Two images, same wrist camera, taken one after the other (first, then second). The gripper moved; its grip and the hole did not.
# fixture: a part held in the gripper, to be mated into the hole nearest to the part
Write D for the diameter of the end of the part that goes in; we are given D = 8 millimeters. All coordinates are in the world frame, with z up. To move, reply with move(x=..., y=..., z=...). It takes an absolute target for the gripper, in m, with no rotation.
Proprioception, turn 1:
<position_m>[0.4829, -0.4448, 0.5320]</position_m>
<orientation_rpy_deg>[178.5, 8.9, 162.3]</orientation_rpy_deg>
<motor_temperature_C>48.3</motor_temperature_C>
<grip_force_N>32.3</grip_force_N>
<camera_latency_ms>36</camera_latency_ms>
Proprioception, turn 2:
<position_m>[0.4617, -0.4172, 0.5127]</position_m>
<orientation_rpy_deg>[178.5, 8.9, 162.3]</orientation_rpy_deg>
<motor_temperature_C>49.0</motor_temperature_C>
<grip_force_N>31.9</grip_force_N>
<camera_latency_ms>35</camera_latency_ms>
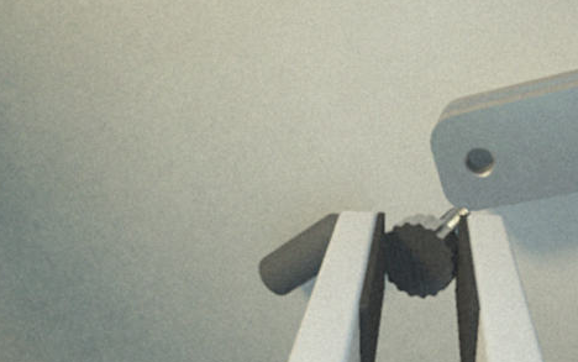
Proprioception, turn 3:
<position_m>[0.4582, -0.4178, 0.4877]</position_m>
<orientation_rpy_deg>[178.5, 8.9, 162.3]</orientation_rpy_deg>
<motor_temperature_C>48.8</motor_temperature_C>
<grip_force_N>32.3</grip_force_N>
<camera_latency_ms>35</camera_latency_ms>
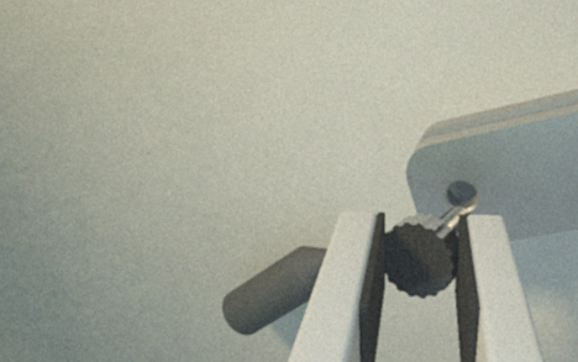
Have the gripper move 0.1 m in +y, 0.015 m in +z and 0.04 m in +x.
move(x=0.4982, y=-0.3178, z=0.5027)
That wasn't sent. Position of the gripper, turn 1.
[0.4829, -0.4448, 0.5320]
